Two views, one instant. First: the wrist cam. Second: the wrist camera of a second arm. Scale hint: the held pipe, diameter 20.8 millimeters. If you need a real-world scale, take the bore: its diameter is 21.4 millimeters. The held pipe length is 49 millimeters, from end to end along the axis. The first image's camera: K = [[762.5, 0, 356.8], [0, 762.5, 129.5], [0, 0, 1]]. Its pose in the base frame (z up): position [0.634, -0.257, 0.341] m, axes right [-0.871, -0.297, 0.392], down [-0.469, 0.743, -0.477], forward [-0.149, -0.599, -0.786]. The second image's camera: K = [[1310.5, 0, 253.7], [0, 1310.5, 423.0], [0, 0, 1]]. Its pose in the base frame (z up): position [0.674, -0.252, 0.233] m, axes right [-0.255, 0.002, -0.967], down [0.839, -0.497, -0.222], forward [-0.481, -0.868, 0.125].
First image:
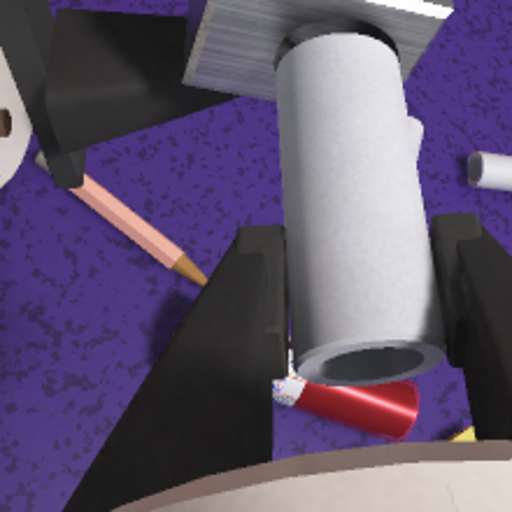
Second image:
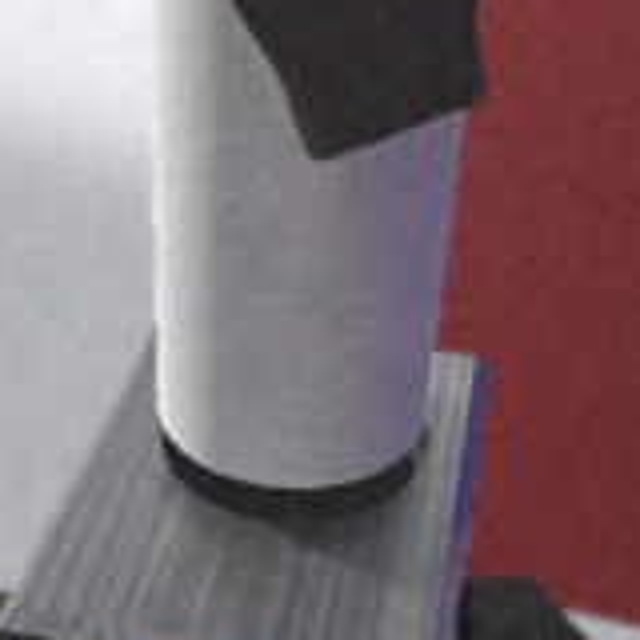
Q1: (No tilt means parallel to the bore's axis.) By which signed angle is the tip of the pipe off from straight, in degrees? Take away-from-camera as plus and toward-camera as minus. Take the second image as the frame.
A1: -3°

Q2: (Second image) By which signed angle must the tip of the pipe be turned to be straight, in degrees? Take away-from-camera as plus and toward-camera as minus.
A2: +3°

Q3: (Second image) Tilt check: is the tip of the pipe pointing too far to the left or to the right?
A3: left

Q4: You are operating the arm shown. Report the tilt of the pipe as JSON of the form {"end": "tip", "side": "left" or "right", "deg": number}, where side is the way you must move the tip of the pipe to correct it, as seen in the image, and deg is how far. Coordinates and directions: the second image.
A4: {"end": "tip", "side": "right", "deg": 2}

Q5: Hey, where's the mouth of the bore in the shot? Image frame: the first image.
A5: (336, 62)

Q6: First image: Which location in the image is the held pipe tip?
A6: (337, 74)

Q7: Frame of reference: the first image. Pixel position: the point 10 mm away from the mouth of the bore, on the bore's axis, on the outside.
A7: (339, 108)

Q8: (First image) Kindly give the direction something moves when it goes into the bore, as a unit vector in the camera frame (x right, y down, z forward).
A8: [-0.07, -0.81, 0.59]

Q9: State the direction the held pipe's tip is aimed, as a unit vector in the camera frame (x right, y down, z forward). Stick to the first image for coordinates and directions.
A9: [-0.11, -0.83, 0.55]

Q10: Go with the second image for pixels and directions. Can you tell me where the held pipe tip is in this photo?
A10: (291, 403)

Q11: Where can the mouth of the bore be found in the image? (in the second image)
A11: (295, 431)

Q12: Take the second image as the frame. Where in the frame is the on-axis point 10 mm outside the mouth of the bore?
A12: (296, 327)

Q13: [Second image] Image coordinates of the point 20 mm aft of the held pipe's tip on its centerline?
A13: (304, 168)

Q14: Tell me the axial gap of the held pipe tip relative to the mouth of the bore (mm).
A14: 3 mm

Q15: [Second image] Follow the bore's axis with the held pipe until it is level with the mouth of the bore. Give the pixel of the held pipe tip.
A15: (291, 431)

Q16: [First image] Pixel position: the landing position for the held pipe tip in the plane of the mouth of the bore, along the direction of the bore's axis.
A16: (336, 61)
